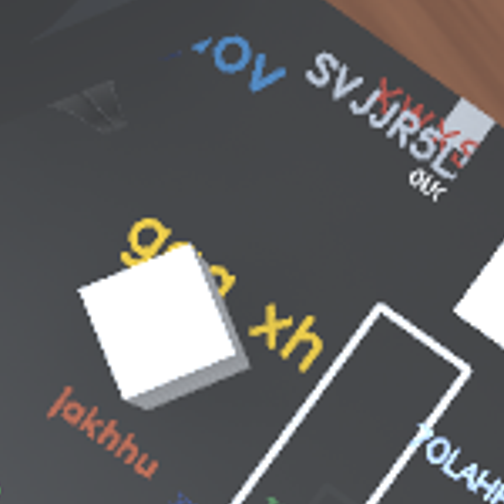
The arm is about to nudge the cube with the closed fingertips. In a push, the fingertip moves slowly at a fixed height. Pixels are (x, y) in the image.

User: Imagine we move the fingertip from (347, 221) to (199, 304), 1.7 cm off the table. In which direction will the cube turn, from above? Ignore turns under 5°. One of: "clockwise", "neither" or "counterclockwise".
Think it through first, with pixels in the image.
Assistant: In the image, it goes mostly left.
The center of mass is at (167, 329). Projected to the push's height, it's at (161, 325).
The push's line passes through the center of mass.
Pushing left, through the center of mass, slides it with almost no turn.
Answer: neither
